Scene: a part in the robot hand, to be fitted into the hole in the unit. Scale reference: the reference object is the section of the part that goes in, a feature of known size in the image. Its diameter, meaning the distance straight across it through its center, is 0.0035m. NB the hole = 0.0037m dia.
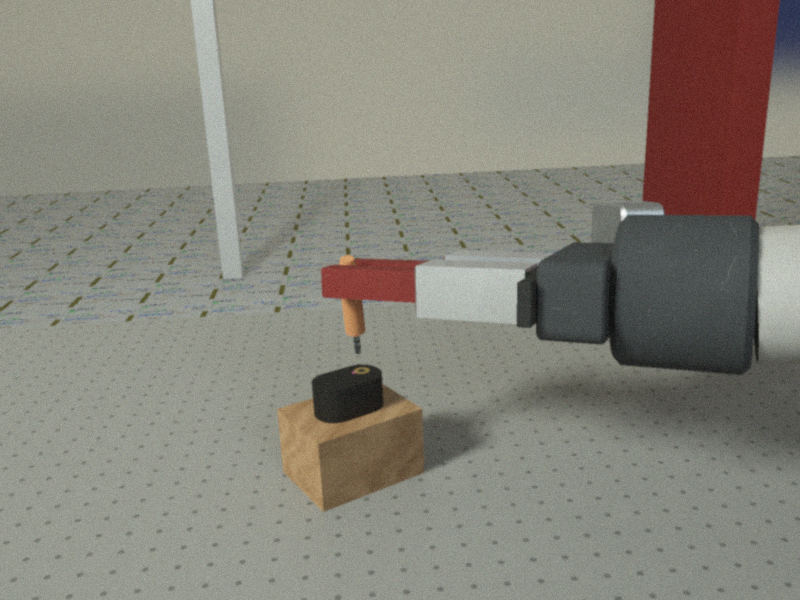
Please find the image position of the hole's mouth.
(361, 370)
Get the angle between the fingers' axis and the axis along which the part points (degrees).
84°
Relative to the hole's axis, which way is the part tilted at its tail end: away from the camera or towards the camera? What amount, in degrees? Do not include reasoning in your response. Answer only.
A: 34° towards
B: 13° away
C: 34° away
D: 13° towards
D
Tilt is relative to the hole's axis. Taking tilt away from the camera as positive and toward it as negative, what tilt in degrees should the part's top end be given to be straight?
+13°
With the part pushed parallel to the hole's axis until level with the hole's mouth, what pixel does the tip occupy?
(359, 369)
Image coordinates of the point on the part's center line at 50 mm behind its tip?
(348, 269)
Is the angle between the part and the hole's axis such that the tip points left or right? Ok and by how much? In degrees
Right, 3°
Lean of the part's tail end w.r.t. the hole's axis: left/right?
Left
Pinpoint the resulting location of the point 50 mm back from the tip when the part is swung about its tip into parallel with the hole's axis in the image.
(352, 260)
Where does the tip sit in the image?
(358, 352)
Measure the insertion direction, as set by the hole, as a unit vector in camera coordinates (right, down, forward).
[0.04, 0.95, 0.32]
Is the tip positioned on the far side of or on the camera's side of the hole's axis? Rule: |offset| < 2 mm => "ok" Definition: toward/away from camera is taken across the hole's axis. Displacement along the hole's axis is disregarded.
ok
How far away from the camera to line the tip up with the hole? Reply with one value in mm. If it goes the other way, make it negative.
-1.1
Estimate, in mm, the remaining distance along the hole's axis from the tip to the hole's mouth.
9.6 mm
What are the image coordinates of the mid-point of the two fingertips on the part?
(338, 277)
